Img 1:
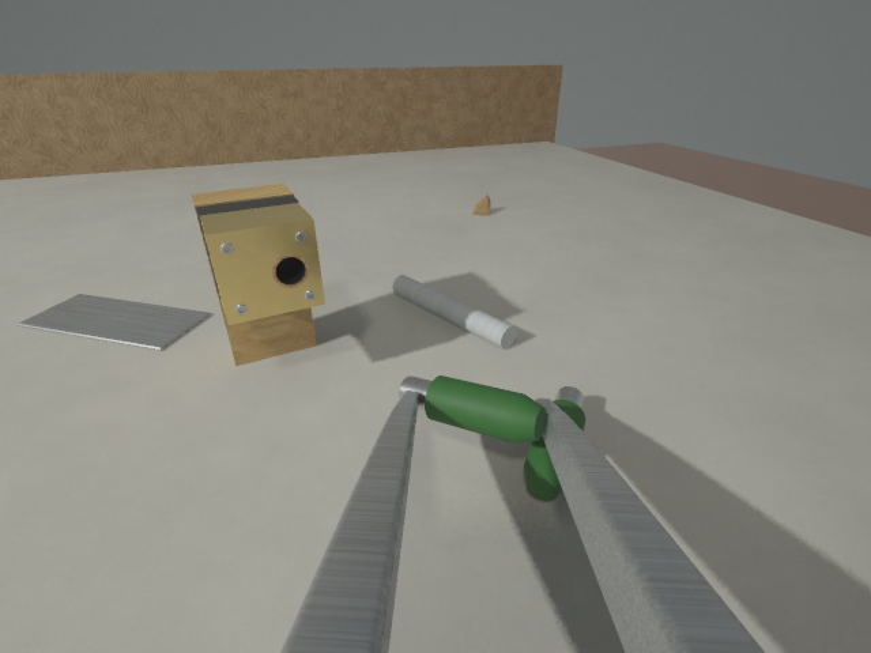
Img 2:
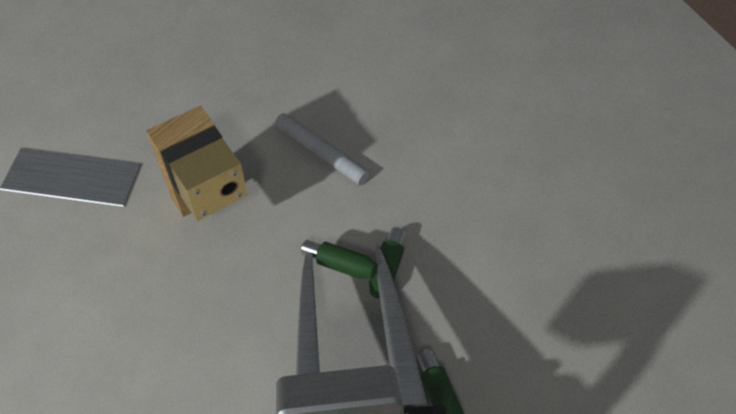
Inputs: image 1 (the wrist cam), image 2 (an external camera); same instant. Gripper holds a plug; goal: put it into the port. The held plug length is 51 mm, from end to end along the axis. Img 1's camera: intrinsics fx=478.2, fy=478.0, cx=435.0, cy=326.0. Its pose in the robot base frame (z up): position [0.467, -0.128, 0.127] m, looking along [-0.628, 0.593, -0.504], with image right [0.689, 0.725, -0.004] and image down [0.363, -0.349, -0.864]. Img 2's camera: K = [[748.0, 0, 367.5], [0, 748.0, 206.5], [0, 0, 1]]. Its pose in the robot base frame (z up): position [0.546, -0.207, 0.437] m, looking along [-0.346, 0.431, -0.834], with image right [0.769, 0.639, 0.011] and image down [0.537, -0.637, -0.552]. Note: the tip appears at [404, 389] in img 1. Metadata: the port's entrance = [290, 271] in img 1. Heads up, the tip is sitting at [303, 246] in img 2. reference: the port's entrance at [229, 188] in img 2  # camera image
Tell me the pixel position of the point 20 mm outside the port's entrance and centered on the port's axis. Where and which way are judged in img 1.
[304, 292]

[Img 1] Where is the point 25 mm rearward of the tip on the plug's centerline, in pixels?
[465, 404]

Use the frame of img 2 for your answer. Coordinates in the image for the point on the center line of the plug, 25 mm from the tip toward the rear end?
[337, 258]

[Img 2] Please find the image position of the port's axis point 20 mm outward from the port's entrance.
[244, 211]

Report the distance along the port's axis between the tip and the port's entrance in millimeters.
42 mm

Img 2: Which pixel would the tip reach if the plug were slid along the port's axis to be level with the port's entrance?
[270, 201]

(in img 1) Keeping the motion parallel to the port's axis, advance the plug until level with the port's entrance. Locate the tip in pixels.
[364, 334]

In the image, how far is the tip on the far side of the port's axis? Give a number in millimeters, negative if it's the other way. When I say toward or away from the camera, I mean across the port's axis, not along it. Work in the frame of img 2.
39

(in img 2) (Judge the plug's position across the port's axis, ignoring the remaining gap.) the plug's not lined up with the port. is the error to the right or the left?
to the right

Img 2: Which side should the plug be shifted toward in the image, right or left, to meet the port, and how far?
Left, 17 mm

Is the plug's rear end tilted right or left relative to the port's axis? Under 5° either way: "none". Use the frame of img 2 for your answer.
Right

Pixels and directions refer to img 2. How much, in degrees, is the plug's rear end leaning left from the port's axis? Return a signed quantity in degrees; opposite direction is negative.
-31

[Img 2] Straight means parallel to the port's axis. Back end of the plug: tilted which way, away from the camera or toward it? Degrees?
Toward the camera, 2°

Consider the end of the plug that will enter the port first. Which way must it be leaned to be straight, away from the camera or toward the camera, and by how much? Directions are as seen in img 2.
Toward the camera, 2°
